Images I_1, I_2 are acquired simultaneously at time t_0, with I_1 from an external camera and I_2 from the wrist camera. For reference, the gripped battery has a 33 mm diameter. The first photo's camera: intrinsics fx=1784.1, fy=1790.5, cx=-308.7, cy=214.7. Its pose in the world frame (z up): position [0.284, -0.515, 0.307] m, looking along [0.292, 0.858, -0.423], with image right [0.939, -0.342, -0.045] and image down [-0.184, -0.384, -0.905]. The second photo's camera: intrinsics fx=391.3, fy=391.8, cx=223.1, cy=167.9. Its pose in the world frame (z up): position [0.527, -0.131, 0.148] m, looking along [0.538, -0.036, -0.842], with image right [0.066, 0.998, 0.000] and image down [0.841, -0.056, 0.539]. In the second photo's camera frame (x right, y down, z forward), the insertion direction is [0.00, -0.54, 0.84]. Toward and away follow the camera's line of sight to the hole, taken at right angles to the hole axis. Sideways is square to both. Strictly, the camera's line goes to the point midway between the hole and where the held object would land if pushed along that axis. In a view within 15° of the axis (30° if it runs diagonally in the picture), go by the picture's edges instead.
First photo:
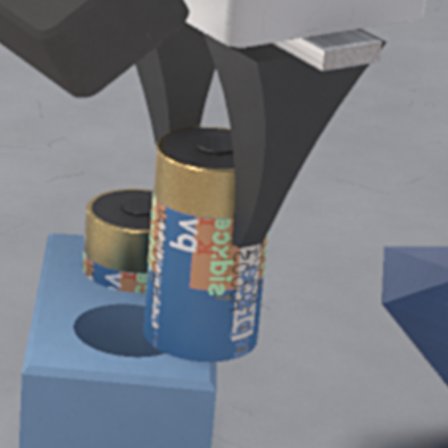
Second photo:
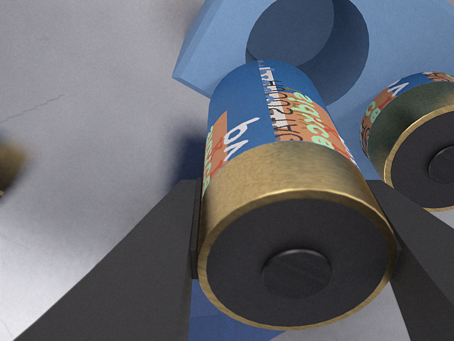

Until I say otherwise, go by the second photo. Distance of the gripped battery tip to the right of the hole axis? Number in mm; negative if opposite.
-16.8

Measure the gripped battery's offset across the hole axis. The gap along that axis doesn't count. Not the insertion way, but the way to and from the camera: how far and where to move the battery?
11.9 mm closer to the camera
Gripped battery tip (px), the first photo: (200, 335)
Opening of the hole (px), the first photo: (129, 330)
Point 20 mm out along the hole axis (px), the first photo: (133, 270)
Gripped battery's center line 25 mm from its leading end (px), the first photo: (206, 260)
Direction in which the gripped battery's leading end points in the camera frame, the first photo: [0.05, 0.90, 0.42]
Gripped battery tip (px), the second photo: (263, 114)
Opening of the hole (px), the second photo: (306, 55)
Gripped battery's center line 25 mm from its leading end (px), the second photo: (272, 157)
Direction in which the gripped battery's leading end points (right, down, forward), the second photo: [0.00, -0.54, 0.84]
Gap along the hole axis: 0.2 mm
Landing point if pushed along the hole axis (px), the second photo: (263, 114)
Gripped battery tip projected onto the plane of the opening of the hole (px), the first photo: (200, 336)

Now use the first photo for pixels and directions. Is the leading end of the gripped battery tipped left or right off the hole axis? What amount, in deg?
0 deg

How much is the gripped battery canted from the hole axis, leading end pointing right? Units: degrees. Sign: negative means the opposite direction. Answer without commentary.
0
